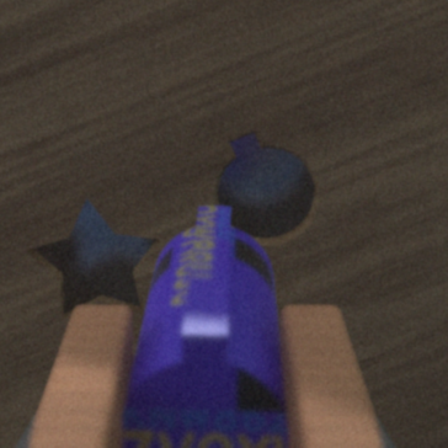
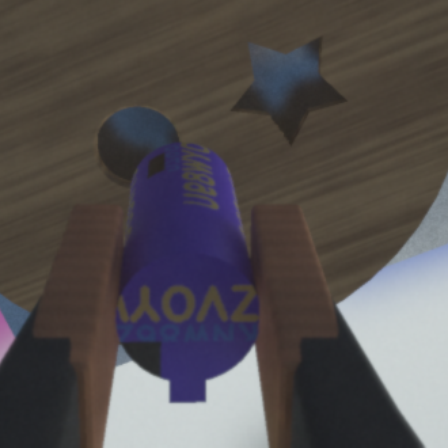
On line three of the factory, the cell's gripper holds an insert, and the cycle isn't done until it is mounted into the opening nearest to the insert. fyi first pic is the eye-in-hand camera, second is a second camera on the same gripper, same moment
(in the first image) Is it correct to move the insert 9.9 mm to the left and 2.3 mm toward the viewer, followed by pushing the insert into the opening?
Not yet. That move goes the wrong way. Turn the insert 24° anticlockwise, as seen from its rear end. Move the insert 9.9 mm to the right and 2.3 mm toward the viewer. Then slide it straight in.

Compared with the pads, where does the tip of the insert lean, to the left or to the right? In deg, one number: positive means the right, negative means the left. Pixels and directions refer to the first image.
2
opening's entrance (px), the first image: (266, 196)
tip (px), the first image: (213, 280)
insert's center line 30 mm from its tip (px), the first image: (206, 397)
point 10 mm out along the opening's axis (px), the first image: (270, 216)
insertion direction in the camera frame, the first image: [0.00, -0.23, 0.97]
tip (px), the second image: (182, 190)
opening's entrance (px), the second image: (137, 147)
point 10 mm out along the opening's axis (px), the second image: (134, 166)
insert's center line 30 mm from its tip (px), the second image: (186, 287)
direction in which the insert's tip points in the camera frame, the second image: [-0.03, -0.21, 0.98]
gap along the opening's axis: 28.1 mm
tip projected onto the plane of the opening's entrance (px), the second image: (183, 132)
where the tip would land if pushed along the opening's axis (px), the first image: (213, 214)

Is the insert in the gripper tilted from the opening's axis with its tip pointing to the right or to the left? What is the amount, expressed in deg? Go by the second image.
left, 2°

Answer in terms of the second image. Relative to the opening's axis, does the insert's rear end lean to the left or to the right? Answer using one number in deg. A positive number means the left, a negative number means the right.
-2

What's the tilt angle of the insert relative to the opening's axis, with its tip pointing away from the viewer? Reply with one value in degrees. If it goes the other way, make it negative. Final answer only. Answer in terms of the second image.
1
